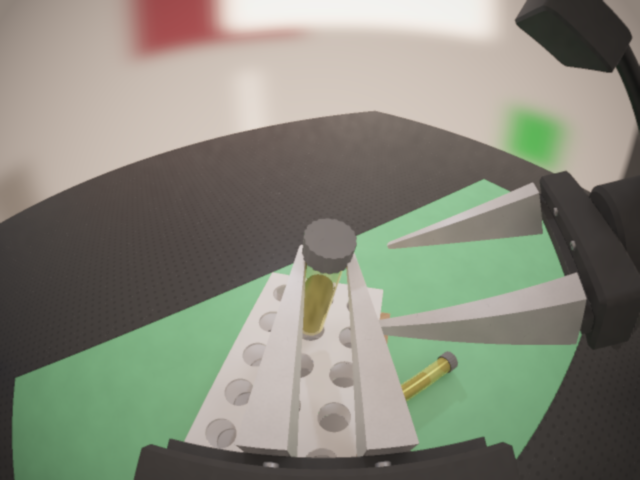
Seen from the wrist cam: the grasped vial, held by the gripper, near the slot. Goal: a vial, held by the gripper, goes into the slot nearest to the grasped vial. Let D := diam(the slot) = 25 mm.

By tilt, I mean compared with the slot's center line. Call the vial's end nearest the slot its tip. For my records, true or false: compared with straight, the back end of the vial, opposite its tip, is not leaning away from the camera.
True

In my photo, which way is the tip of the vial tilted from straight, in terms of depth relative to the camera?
Away from the camera

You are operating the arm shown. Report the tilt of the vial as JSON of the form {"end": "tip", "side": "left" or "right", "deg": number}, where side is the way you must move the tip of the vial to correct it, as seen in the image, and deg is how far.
{"end": "tip", "side": "right", "deg": 7}

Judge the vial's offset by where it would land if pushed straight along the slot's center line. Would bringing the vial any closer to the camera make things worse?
Yes

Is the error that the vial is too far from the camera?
No

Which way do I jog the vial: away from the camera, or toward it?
away
